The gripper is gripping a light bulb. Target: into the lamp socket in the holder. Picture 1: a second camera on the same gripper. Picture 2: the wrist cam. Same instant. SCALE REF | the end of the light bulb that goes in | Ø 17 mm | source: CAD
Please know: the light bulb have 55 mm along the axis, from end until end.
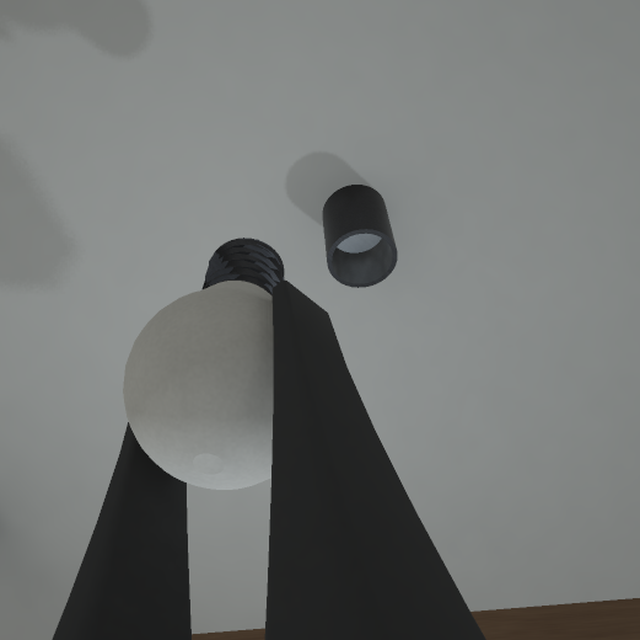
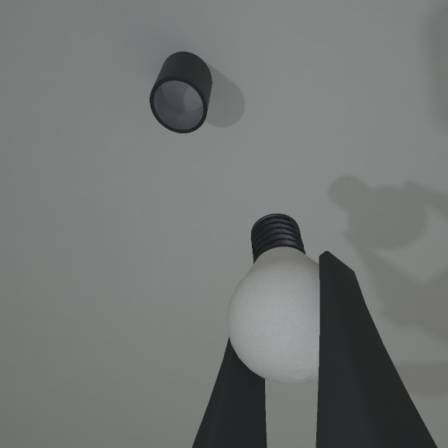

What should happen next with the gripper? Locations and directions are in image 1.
Tilt the light bulb's rear end 3.8° right and 2.1° to the far side, pivoting on its leading end. Shift the light bulb 28.6 mm right and 29.5 mm to the far side. Then slide it straight in.
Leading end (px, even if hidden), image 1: [247, 269]
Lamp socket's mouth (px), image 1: [362, 259]
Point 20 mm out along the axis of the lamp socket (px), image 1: [369, 300]
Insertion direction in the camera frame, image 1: [0.06, -0.65, 0.75]
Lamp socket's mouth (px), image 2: [178, 106]
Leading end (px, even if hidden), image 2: [275, 232]
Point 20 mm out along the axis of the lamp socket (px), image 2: [171, 131]
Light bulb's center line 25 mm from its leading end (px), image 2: [284, 286]
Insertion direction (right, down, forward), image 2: [-0.06, -0.72, 0.69]
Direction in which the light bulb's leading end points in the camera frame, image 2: [-0.13, -0.74, 0.66]
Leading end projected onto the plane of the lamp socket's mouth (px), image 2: [270, 165]
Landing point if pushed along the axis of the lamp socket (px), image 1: [253, 177]

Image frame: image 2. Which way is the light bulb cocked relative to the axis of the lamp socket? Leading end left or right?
Left

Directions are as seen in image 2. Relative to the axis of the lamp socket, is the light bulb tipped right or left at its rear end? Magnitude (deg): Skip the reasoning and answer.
Right, 4.3°

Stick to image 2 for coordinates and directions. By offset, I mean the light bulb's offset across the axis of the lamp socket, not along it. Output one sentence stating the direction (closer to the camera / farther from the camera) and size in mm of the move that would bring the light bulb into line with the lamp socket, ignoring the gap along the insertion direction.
Move it 18.1 mm closer to the camera.

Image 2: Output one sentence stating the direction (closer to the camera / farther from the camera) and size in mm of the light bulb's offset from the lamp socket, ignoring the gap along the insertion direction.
The light bulb is 18.1 mm farther from the camera.
